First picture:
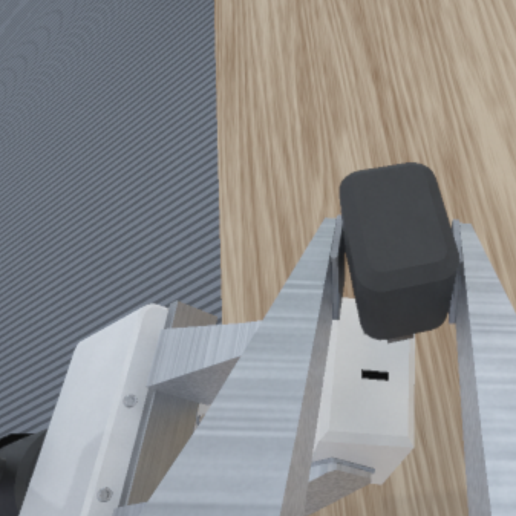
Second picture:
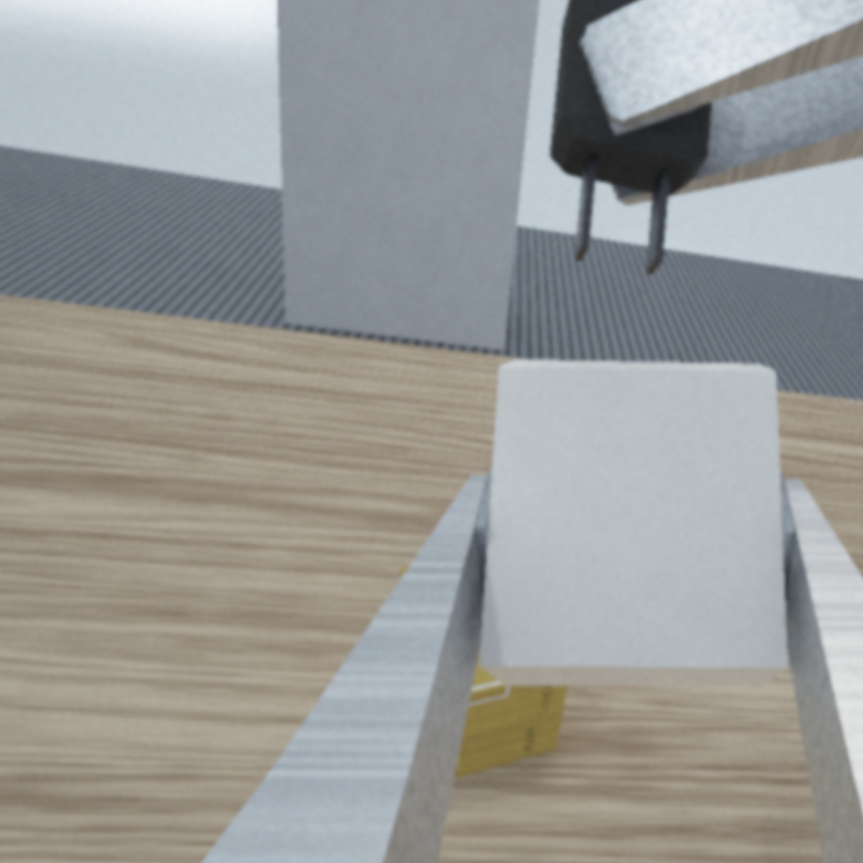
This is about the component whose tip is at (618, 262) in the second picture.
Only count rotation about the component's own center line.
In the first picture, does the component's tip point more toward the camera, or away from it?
Away

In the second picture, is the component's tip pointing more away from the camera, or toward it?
Toward

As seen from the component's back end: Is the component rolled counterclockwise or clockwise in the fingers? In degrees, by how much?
Counterclockwise, 14 degrees

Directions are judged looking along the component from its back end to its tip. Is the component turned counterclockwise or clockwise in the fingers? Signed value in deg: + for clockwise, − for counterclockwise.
-14

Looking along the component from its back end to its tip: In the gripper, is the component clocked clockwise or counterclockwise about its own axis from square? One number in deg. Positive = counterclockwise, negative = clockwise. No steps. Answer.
14

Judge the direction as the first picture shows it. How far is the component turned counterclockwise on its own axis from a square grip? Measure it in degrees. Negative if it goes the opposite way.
14
